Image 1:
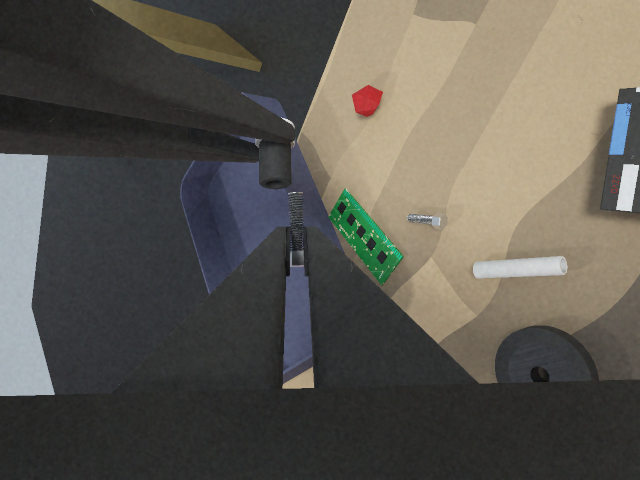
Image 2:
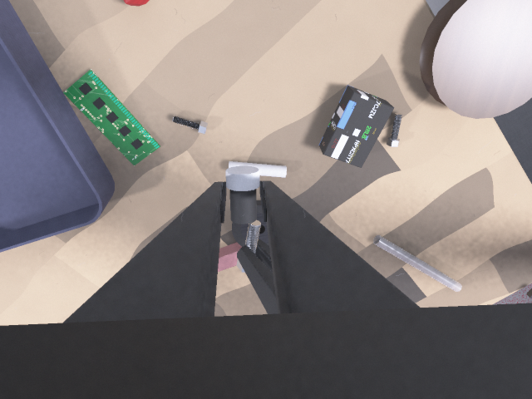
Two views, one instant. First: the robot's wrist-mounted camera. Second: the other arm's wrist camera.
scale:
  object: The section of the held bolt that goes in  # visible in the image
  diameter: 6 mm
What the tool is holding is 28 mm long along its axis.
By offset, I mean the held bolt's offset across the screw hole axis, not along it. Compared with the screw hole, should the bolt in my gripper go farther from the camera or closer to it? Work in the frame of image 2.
It should go closer to the camera.
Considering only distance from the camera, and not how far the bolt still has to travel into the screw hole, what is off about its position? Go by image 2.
It is too far from the camera
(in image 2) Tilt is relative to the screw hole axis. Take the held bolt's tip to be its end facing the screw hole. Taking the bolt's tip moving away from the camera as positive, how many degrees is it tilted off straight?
-8.6°
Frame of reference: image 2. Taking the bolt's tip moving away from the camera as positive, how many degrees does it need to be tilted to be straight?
8.6°
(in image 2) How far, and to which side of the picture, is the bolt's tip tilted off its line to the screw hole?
9.9° to the right
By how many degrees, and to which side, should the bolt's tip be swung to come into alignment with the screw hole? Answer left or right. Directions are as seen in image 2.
9.9 degrees, left
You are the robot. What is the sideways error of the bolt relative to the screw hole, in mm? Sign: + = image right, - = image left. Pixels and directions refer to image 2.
+5.4 mm
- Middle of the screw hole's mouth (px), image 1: (275, 184)
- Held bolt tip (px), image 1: (295, 192)
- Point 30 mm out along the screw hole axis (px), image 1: (275, 261)
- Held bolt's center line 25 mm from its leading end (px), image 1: (297, 259)
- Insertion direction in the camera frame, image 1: [-0.03, -0.97, 0.24]
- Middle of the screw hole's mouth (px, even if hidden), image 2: (243, 219)
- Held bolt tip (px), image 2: (255, 222)
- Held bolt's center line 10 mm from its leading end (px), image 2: (252, 239)
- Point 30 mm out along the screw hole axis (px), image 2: (245, 275)
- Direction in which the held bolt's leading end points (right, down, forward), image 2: [0.17, -0.87, -0.45]
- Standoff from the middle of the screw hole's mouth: 0.0039 m
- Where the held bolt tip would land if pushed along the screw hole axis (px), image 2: (255, 215)
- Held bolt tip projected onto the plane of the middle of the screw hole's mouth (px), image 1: (295, 182)
